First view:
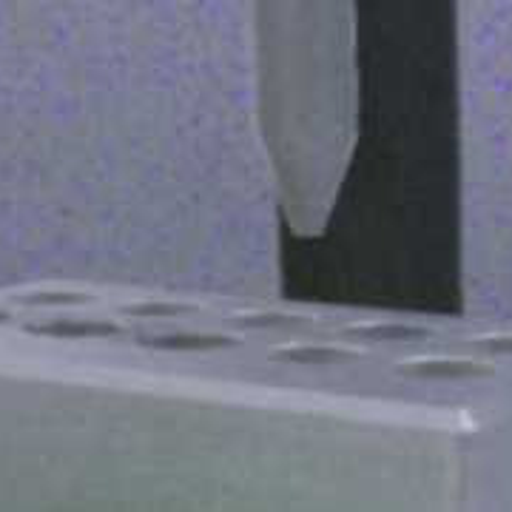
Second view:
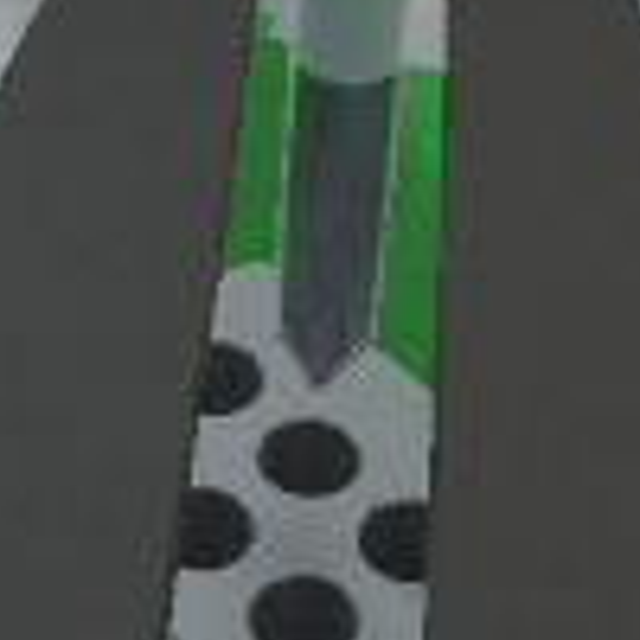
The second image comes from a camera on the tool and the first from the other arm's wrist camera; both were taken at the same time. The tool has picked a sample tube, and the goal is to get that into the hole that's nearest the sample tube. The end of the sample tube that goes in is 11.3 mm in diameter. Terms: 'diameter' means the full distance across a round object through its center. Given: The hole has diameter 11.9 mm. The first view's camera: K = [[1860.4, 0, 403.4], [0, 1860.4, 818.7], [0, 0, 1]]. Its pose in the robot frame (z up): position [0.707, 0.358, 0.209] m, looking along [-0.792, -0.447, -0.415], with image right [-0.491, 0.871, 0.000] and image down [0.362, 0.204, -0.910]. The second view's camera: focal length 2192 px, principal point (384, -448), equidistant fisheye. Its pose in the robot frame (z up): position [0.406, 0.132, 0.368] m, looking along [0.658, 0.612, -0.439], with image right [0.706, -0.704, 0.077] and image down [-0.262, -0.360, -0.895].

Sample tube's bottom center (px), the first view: (307, 235)
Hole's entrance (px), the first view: (312, 352)
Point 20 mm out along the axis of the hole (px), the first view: (308, 162)
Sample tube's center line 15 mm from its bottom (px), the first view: (302, 86)
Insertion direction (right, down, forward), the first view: [0.00, 0.91, 0.42]
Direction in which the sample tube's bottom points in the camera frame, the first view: [0.01, 0.93, 0.36]
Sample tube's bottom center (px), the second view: (319, 381)
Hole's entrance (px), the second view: (309, 456)
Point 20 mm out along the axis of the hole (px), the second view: (319, 341)
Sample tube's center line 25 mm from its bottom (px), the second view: (332, 234)
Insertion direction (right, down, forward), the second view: [-0.08, 0.90, 0.44]
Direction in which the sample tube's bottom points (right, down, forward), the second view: [-0.07, 0.87, 0.50]
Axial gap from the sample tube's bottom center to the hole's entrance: 13 mm
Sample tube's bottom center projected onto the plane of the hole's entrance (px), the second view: (312, 452)
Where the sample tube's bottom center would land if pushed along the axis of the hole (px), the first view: (310, 353)
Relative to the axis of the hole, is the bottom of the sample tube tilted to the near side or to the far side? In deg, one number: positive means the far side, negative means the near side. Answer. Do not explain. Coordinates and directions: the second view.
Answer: 4
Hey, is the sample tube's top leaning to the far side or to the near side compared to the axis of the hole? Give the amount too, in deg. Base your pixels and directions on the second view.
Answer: 4° to the near side
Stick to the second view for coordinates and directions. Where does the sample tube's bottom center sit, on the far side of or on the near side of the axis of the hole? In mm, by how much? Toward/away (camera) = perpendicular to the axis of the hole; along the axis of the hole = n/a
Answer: 1 mm to the far side
